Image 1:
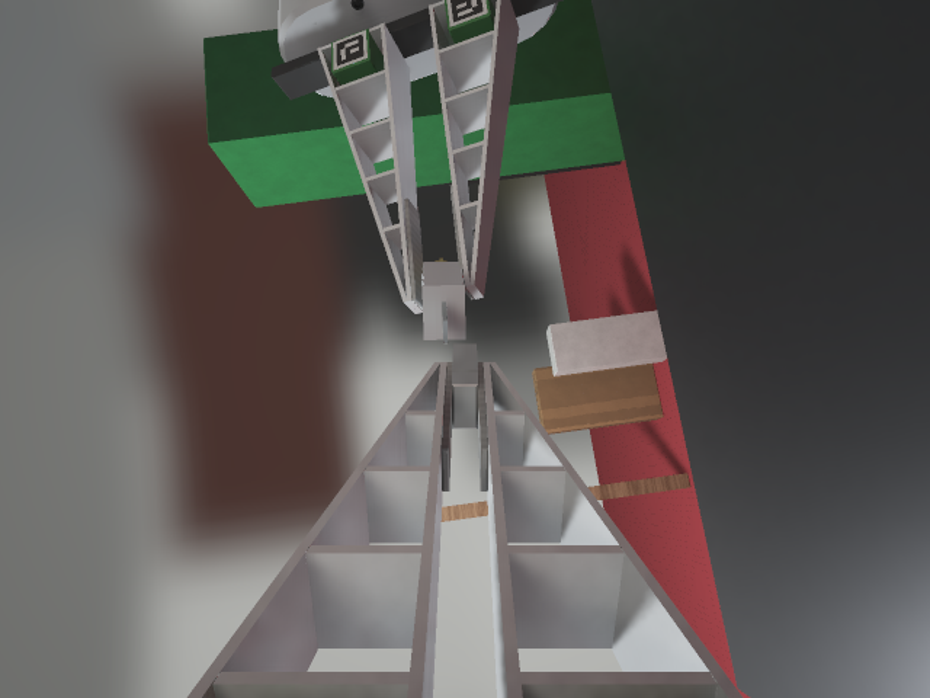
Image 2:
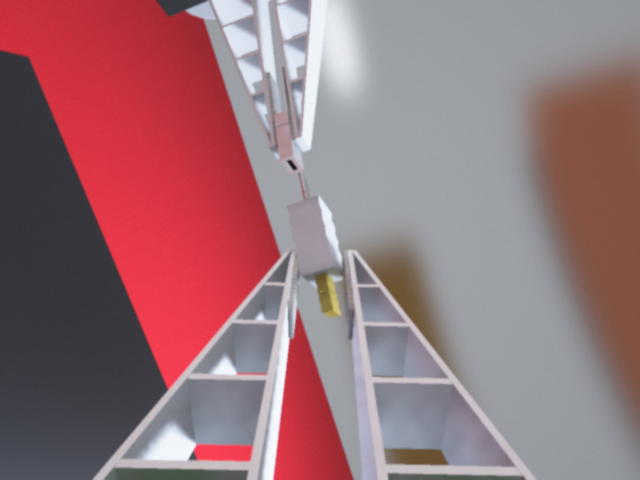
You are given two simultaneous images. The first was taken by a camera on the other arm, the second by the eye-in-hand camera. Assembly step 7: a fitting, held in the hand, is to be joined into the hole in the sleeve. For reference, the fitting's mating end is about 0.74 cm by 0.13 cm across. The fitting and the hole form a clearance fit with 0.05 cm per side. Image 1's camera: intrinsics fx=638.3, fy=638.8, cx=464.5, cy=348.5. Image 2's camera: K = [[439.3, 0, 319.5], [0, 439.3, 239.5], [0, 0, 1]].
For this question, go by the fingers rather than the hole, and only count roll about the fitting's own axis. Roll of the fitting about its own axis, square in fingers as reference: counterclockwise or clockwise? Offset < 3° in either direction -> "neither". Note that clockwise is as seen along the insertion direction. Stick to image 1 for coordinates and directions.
counterclockwise
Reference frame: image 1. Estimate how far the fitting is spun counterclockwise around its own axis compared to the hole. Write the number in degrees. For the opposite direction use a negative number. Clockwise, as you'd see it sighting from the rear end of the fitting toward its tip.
0
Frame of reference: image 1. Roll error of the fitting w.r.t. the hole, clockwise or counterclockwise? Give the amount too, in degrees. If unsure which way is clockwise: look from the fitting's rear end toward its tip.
0°
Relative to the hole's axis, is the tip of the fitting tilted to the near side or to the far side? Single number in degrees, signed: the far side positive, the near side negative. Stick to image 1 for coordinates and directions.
0
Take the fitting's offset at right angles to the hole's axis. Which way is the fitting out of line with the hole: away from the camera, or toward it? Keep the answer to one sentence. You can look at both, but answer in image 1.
It is out of line toward the camera.
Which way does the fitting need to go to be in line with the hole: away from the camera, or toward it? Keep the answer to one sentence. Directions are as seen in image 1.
It needs to go away from the camera.
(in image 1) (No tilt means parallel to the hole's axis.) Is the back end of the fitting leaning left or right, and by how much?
Left, 3°
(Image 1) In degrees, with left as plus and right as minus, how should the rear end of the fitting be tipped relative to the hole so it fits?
-3°
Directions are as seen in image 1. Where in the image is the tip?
(445, 332)
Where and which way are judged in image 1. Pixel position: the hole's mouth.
(464, 364)
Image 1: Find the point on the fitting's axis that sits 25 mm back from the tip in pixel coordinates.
(443, 303)
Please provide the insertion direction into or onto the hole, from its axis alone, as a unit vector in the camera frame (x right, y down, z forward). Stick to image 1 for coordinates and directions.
[0.00, 0.40, -0.92]
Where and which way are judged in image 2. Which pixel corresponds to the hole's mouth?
(291, 165)
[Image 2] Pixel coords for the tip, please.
(302, 176)
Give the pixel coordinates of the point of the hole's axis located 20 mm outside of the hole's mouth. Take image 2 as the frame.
(297, 206)
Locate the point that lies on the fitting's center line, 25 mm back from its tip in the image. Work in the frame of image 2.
(314, 230)
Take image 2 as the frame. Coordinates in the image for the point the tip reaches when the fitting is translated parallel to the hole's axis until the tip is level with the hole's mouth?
(299, 155)
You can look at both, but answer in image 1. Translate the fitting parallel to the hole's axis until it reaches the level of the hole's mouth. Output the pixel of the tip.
(444, 346)
